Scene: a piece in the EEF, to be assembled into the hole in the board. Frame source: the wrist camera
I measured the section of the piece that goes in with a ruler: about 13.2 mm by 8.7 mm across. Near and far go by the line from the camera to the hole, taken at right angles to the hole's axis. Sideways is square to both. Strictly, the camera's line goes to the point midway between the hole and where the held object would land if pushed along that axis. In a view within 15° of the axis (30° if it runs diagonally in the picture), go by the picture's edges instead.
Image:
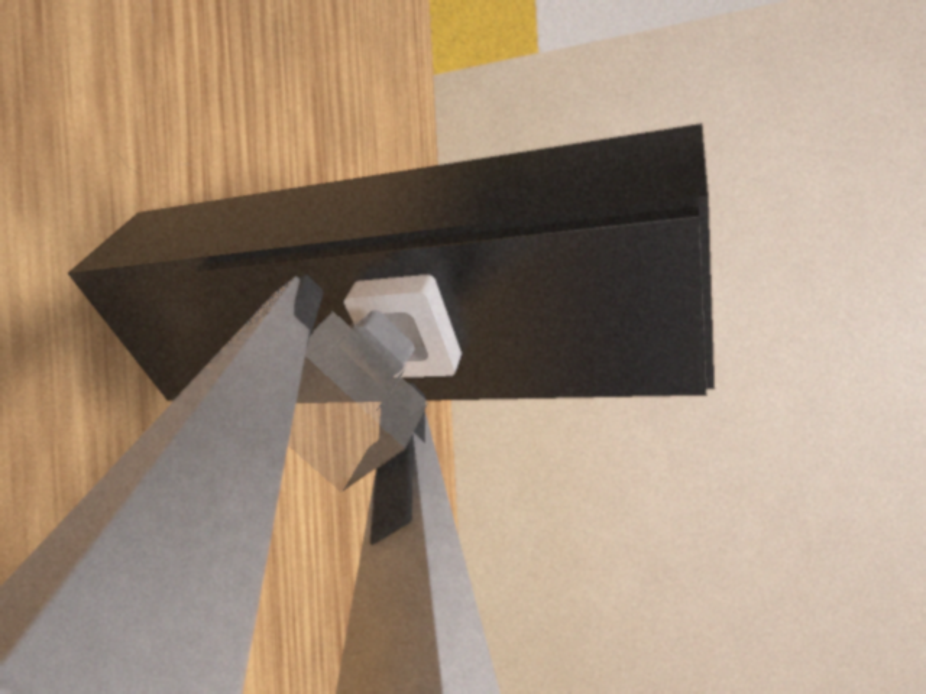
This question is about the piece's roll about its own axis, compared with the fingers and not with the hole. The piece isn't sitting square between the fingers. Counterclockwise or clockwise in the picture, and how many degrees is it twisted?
Counterclockwise, 10°

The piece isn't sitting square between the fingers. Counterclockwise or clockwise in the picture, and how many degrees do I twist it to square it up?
Clockwise, 10°

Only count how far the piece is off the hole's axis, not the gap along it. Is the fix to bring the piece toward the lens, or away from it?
Away from the lens, 2.0 mm.

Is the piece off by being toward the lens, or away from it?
Toward the lens, 2.0 mm.

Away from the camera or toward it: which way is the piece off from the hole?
toward

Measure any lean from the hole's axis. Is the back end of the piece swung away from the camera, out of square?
No

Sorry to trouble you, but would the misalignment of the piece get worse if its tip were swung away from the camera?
Yes

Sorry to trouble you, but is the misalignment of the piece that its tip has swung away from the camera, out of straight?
Yes

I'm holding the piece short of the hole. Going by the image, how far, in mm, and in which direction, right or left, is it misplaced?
3.3 mm, left

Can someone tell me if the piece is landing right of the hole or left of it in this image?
It's landing left of it.

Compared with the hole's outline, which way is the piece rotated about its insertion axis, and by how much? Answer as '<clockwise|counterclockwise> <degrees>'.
counterclockwise 33

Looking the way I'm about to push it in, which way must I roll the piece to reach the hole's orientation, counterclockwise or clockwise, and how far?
Clockwise, 33°.

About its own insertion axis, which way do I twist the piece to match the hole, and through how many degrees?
Clockwise, through 33 degrees.

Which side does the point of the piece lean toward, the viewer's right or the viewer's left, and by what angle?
The viewer's right, 6°

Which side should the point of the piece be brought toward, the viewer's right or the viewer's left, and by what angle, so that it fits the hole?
The viewer's left, 6°
